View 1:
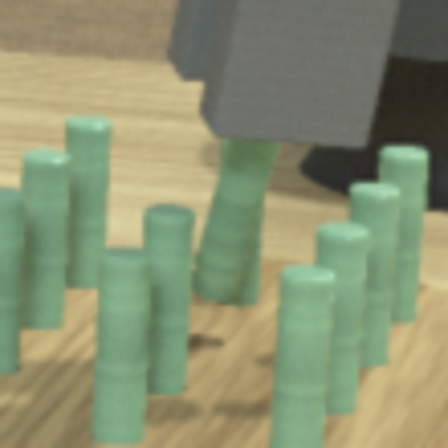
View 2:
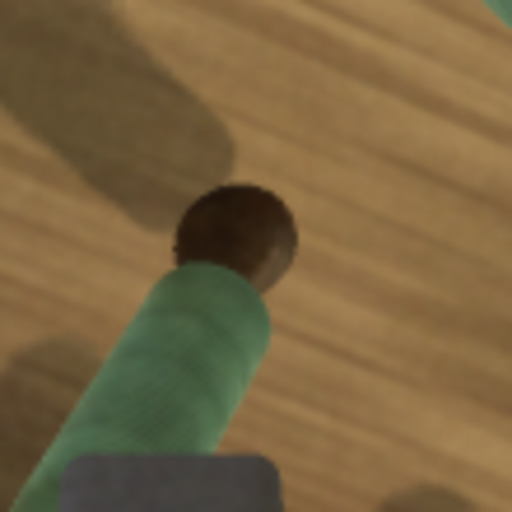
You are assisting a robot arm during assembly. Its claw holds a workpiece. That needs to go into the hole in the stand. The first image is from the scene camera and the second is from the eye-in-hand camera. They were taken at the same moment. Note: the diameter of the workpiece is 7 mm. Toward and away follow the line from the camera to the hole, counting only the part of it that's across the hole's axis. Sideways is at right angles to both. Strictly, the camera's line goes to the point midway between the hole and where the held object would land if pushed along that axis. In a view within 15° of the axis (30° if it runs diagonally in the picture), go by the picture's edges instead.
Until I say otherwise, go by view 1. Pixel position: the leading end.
(211, 287)

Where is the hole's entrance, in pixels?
(199, 341)

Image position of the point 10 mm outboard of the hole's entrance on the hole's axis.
(203, 275)

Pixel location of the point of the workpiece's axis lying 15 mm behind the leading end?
(234, 208)

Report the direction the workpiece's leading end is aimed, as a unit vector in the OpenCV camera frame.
[-0.18, 0.70, 0.69]

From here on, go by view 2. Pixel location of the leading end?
(209, 319)

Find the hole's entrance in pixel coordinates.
(235, 243)

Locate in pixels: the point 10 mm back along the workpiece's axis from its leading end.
(158, 407)

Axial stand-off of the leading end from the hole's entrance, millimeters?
9.2 mm

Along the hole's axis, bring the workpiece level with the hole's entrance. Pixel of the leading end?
(175, 254)

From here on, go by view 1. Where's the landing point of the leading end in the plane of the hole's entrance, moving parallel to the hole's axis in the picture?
(208, 348)

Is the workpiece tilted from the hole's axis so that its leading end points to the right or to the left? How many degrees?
10° left

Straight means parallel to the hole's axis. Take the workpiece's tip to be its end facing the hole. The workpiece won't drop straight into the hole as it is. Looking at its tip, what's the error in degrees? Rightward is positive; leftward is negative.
-10°

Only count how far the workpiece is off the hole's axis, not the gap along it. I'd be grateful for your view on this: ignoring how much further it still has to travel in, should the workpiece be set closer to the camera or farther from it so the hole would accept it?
farther

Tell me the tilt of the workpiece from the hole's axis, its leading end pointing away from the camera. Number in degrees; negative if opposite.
26

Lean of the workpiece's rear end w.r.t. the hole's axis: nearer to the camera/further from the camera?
nearer
